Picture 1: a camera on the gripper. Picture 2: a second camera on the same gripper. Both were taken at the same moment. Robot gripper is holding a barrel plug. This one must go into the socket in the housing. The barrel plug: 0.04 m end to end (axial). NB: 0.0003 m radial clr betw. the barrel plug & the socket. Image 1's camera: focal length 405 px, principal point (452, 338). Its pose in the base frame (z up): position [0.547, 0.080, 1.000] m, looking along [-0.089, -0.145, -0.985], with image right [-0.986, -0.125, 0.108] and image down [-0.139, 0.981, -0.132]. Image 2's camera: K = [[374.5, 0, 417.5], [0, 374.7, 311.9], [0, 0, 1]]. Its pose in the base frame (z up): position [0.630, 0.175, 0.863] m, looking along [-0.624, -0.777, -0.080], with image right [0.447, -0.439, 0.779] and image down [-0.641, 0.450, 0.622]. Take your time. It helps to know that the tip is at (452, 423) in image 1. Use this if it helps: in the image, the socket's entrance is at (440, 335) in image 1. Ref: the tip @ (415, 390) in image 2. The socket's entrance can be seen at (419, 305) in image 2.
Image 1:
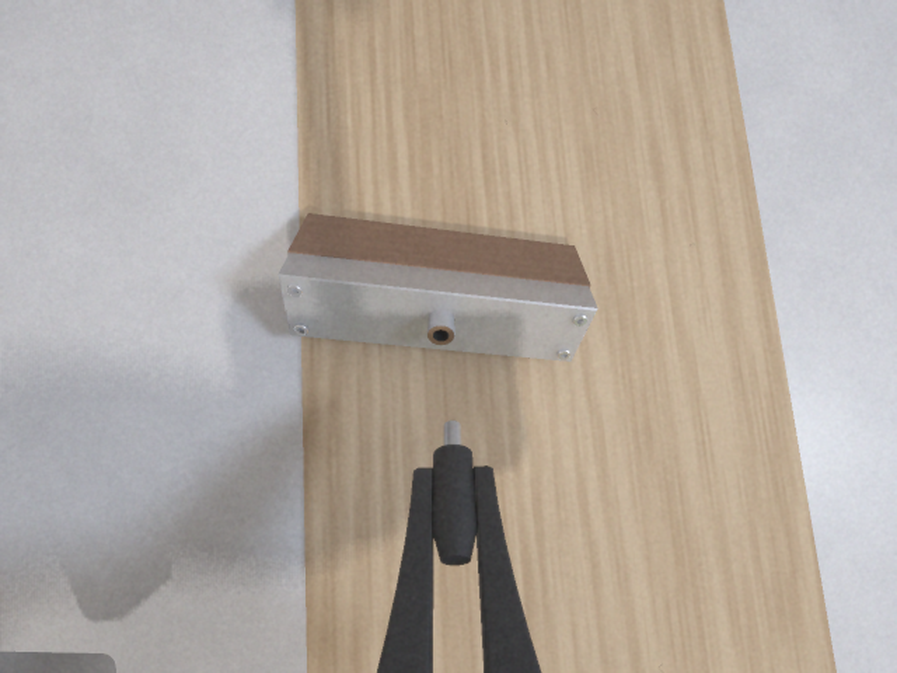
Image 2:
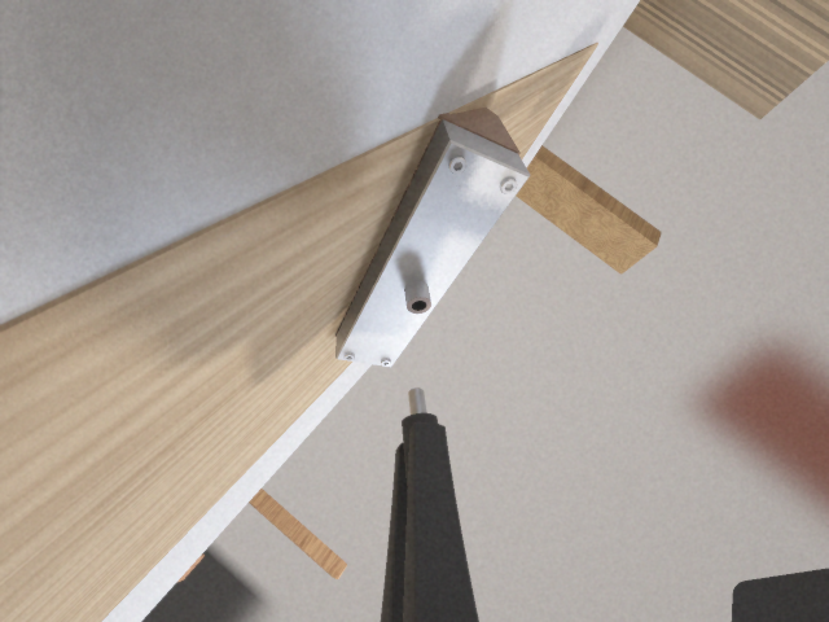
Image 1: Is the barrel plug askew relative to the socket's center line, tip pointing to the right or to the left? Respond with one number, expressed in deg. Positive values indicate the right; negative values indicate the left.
-1
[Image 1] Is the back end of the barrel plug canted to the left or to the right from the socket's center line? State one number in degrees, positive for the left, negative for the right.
-1
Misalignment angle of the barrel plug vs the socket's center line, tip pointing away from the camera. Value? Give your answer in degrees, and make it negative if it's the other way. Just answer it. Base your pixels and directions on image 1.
0
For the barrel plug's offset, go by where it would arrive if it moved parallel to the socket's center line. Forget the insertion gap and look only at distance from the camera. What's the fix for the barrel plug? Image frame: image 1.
Move it toward the camera.
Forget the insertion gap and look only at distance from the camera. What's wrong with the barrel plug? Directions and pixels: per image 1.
Too far from the camera.
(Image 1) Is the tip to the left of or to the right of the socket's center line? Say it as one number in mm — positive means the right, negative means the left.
4.2
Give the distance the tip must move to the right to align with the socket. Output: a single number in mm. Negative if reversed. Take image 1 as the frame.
-4.2
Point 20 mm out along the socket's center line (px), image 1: (439, 376)
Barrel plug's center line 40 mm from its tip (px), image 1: (455, 560)
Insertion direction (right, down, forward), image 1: [0.00, -0.70, 0.72]
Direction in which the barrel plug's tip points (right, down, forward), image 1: [-0.02, -0.70, 0.72]
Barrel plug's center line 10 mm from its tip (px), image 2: (419, 417)
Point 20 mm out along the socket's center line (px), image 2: (425, 346)
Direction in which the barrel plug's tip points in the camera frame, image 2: [-0.11, -0.77, 0.63]
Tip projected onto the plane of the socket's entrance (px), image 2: (405, 311)
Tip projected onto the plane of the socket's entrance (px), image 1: (451, 344)
